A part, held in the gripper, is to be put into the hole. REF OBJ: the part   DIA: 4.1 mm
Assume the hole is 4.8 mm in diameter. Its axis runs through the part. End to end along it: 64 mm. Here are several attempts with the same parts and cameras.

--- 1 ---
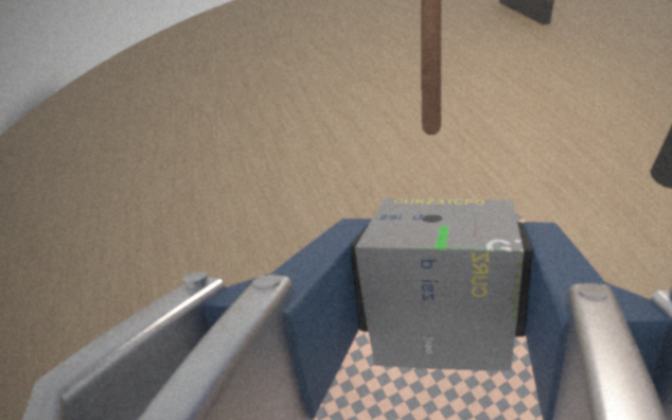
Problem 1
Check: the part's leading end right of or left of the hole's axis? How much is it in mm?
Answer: 0.3 mm right
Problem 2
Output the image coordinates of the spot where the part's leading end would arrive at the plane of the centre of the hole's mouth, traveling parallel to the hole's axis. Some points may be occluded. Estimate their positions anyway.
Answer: x=433, y=221

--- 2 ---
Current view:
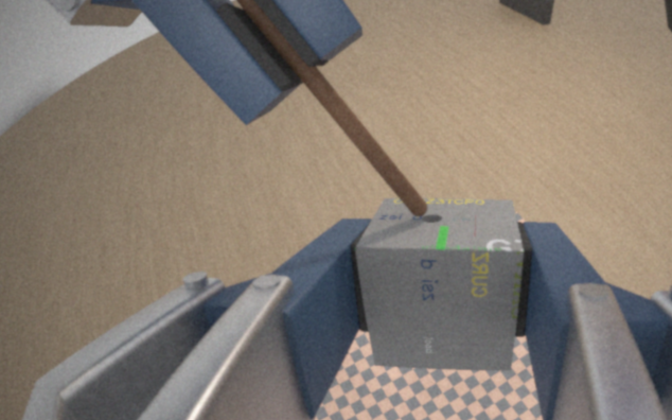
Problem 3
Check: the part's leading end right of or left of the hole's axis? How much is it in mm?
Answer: 1.9 mm left
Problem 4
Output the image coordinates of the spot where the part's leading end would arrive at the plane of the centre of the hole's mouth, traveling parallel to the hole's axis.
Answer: x=424, y=218

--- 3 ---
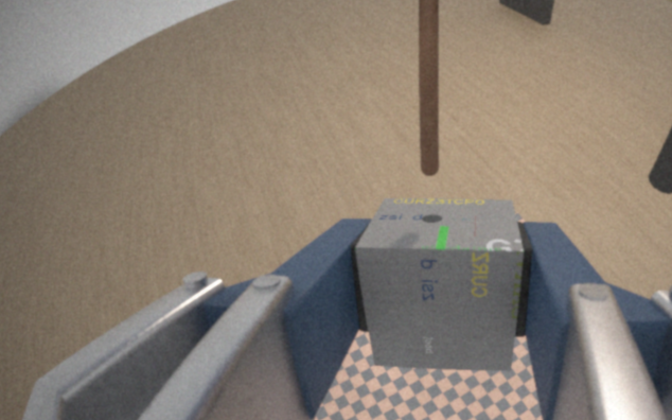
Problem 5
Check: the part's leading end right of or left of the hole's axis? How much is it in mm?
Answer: 0.2 mm left
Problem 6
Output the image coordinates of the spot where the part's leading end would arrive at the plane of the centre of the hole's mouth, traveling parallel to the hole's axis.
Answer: x=431, y=218

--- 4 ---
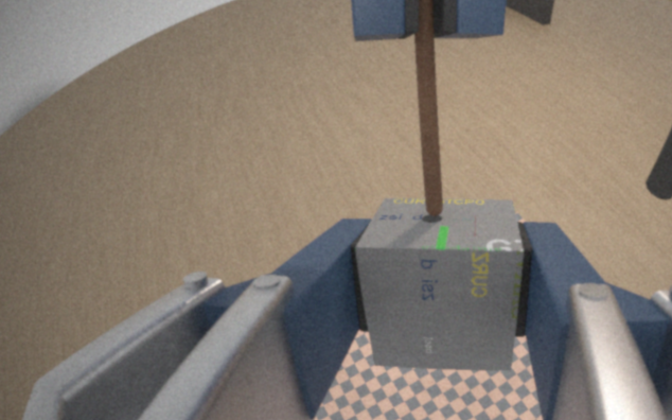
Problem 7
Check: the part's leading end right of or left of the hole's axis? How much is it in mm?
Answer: 0.7 mm right
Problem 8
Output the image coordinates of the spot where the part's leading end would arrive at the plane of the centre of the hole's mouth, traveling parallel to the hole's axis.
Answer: x=435, y=216

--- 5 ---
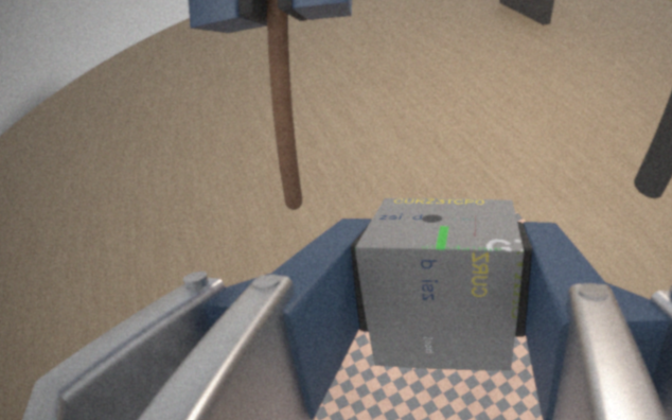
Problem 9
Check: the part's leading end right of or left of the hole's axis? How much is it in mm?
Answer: 30.8 mm left
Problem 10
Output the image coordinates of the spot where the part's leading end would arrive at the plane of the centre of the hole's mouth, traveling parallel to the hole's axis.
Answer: x=299, y=233
